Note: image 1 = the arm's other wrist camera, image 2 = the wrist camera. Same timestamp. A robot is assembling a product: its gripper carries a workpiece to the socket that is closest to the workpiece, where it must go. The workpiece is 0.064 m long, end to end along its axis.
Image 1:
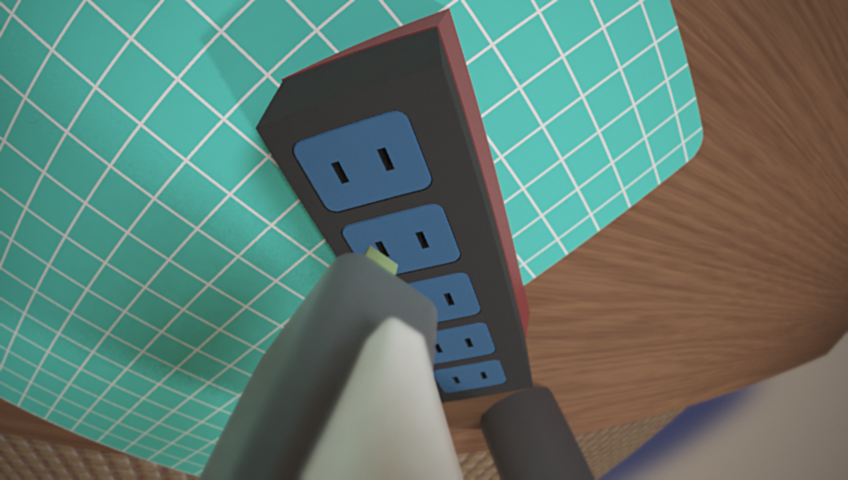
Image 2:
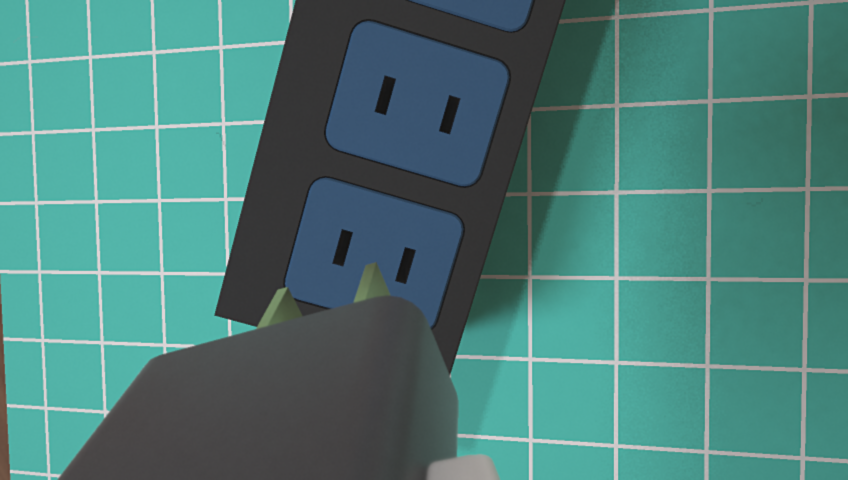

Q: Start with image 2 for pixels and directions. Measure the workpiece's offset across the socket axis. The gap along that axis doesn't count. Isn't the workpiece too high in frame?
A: Yes
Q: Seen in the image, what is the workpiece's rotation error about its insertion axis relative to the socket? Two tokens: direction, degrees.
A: anticlockwise 35
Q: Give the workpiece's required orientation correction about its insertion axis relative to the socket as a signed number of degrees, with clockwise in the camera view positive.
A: 35°
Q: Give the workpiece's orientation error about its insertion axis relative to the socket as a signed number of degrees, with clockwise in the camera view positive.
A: -35°
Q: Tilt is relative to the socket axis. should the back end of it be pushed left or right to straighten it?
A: right
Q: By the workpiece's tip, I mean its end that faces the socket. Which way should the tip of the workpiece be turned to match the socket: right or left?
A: Left
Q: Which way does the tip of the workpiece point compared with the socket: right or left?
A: Right
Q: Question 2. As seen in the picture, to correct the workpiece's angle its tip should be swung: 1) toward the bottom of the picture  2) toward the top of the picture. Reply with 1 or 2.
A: 1
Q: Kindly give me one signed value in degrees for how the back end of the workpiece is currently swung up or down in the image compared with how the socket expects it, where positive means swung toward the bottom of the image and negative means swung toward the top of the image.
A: +18°
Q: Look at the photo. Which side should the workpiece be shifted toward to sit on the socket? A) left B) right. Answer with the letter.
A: B
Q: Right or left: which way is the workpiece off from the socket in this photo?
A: It's off to the left.
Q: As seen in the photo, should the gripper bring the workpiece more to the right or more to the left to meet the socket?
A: It should bring it more to the right.
